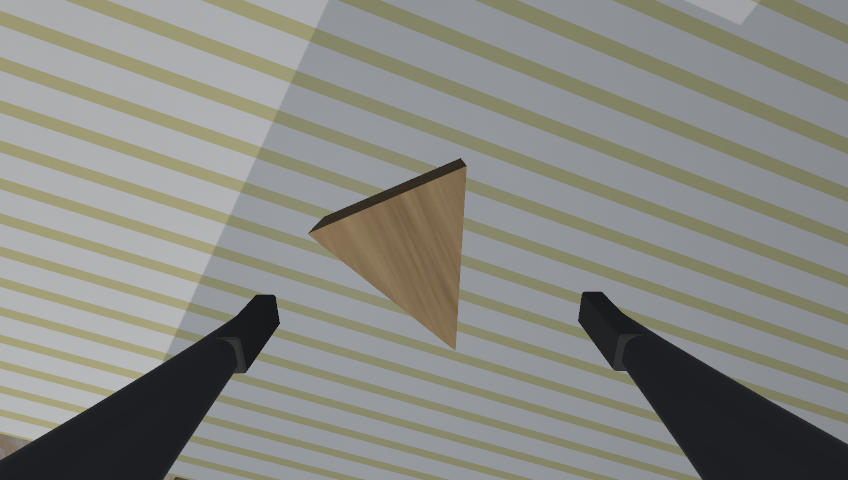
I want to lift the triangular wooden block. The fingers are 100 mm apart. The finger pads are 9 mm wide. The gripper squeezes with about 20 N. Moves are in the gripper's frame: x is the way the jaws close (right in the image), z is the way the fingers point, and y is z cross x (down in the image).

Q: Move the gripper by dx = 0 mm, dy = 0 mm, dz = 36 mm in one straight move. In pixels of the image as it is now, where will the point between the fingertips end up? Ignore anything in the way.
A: (427, 265)

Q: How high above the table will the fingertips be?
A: -11 mm

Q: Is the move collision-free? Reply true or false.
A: false

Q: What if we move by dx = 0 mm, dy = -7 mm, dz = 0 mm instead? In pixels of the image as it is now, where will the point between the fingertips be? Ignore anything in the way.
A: (428, 290)
